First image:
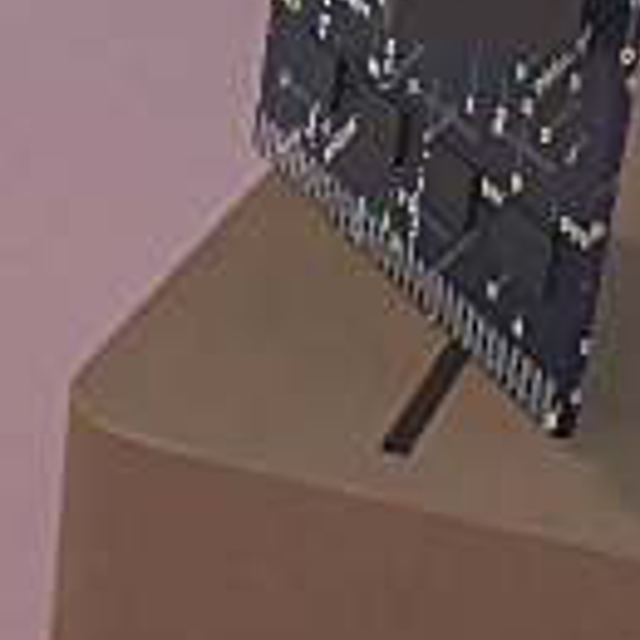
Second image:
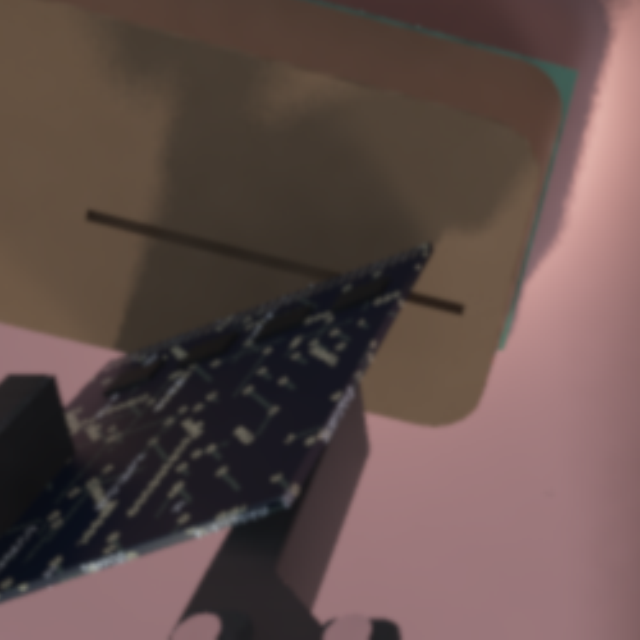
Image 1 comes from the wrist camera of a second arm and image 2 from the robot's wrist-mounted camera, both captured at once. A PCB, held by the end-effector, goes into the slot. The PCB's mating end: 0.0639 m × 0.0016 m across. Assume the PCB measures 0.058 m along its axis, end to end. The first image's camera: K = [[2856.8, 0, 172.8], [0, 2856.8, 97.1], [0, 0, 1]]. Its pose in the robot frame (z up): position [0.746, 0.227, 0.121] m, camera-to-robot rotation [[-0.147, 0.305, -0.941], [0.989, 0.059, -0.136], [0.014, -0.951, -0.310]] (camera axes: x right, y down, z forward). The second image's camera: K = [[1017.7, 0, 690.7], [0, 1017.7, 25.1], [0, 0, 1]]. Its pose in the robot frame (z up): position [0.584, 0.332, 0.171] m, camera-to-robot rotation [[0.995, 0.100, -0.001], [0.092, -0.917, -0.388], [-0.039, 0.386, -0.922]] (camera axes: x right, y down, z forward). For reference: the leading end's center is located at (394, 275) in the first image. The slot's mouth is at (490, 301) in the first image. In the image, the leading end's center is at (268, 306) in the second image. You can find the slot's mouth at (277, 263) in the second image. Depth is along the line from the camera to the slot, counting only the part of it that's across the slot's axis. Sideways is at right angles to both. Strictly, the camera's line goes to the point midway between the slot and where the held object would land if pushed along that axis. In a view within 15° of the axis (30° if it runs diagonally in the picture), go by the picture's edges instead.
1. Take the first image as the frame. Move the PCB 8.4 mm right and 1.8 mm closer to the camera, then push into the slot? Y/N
No. Roll the PCB 39° clockwise, as seen from its tail end. Then make that move, and slide it straight in.
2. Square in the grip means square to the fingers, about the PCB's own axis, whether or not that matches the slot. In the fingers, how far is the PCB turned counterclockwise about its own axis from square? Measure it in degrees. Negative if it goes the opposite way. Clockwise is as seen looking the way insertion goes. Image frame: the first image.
21
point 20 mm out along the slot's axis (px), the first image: (519, 80)
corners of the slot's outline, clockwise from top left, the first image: (554, 180), (578, 185), (408, 454), (378, 447)
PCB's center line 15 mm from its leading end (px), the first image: (419, 111)
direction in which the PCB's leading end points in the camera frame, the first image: [-0.12, 0.94, 0.31]
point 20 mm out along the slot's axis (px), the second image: (224, 334)
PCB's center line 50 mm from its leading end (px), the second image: (92, 527)
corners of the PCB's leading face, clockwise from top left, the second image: (115, 358), (424, 243), (429, 251), (120, 365)
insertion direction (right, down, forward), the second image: [0.02, -0.32, 0.95]
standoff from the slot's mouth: 0.4 mm
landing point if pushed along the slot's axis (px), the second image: (269, 304)
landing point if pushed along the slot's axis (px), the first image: (393, 280)
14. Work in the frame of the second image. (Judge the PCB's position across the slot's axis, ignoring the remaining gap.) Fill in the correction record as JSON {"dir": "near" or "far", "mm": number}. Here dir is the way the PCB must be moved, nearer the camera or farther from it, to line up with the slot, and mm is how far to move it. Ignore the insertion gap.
{"dir": "near", "mm": 8.0}
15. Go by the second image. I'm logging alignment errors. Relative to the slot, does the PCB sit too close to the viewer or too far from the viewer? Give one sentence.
It sits too far from the viewer.
